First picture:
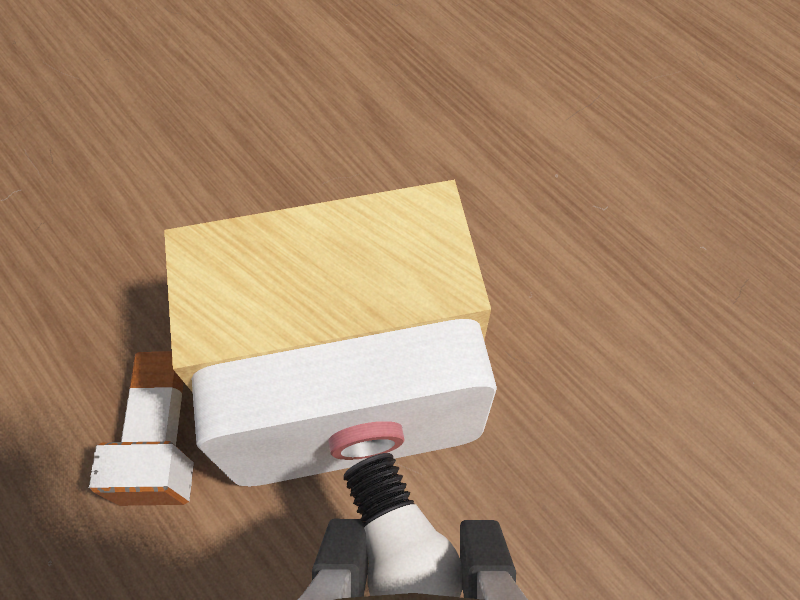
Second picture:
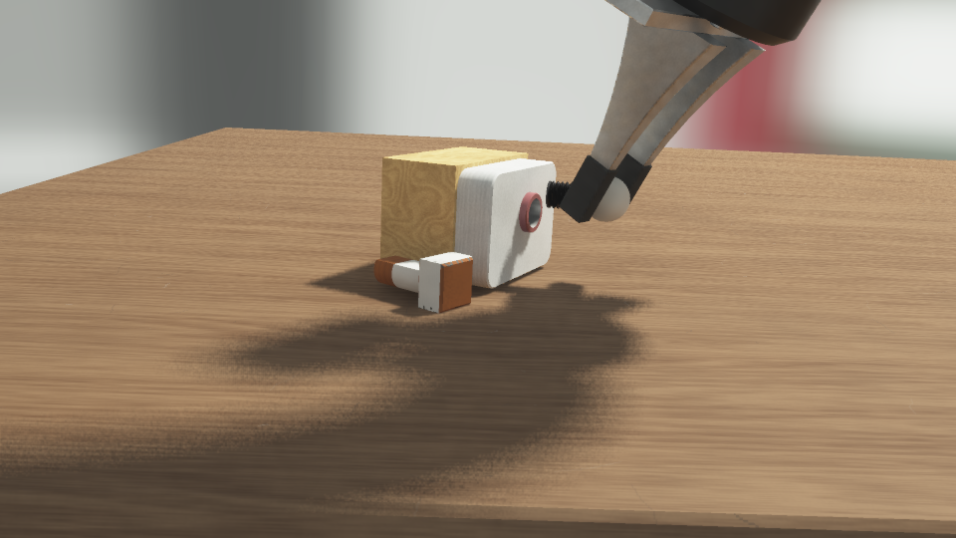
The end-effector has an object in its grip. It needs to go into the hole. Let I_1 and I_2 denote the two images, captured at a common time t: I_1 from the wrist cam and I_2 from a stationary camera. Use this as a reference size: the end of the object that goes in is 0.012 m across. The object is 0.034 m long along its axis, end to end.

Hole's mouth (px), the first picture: [368, 448]
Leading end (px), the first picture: [367, 465]
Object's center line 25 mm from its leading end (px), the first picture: [416, 578]
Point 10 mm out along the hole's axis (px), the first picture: [375, 492]
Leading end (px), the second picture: [548, 194]
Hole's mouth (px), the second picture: [534, 213]
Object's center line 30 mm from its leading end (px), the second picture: [619, 199]
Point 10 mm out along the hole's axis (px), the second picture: [556, 215]
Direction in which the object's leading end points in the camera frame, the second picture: [-0.96, -0.10, 0.25]
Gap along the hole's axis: 5.9 mm
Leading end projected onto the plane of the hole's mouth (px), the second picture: [535, 192]
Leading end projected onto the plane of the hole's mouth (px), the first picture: [363, 438]
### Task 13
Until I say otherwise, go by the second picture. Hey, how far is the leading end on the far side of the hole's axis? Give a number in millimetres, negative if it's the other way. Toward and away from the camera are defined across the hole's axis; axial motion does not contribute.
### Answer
-2.1
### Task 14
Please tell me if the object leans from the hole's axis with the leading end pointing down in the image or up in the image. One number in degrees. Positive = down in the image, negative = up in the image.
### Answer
3
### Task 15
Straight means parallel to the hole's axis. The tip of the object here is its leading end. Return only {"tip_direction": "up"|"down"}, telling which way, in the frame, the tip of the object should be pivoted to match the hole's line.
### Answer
{"tip_direction": "up"}
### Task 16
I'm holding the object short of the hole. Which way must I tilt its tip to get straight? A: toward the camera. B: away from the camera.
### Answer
B
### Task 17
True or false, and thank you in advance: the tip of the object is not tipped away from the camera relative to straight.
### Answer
True
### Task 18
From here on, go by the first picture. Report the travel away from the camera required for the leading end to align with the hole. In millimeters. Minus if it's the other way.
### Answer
8.8
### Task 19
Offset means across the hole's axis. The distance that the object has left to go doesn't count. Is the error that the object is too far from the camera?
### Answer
No
